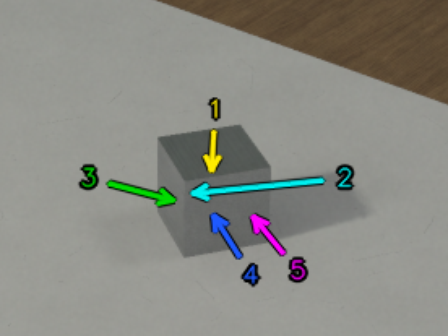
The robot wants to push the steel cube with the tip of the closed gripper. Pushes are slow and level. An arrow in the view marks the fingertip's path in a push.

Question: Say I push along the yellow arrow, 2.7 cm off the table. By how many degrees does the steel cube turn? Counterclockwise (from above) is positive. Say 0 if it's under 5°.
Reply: 0
